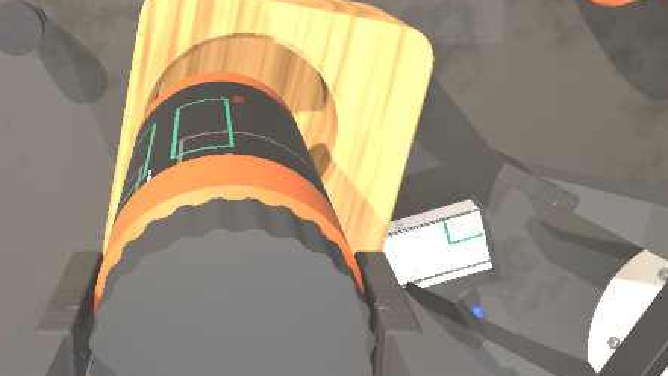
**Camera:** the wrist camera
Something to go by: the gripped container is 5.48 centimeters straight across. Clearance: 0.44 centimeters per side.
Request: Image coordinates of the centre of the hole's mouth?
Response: [244, 132]

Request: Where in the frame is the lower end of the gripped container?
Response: [218, 149]

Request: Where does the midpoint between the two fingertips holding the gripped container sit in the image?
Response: [228, 281]

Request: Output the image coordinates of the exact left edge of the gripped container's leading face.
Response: [142, 153]

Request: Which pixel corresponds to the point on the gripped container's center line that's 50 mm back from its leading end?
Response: [223, 222]

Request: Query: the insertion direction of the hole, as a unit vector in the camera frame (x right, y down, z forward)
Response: [-0.01, -0.24, 0.97]

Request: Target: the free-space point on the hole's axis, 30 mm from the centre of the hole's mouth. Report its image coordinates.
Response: [247, 166]

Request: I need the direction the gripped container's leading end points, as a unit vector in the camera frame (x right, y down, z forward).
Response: [-0.04, -0.26, 0.96]

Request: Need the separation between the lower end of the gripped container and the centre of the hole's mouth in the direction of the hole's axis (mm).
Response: 1.2 mm

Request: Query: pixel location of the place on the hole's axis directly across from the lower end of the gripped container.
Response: [244, 133]

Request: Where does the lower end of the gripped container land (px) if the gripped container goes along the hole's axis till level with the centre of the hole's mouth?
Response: [218, 147]

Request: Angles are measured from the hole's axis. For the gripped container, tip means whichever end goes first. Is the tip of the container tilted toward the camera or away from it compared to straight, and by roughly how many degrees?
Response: Toward the camera, 1.5°

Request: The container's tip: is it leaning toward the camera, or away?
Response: toward

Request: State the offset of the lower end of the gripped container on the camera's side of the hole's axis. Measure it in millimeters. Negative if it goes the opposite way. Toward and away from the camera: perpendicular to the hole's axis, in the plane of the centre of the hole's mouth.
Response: -5.0

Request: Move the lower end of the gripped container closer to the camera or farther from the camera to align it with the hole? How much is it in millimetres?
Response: closer, 5.0 mm

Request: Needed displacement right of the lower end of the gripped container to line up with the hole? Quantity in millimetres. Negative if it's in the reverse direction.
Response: 8.8

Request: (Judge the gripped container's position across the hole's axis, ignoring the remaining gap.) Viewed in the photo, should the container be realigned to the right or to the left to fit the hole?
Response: Right

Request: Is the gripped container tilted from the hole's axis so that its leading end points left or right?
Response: left

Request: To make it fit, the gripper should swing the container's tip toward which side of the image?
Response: Right
